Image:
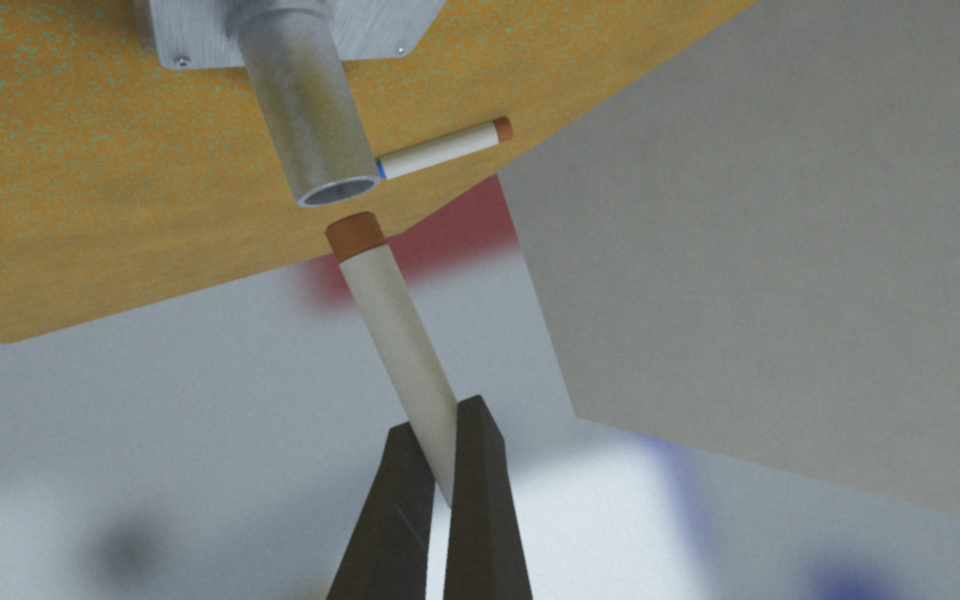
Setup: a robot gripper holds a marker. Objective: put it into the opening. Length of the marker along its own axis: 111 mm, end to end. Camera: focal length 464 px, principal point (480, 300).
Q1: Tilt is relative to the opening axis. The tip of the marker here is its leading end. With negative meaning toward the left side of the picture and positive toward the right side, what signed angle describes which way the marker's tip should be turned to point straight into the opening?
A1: +4.4°

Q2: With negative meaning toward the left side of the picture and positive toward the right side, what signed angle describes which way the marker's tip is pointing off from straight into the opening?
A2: -4.4°

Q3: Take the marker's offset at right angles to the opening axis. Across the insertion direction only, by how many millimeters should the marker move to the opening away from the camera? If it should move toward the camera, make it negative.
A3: -4.4 mm
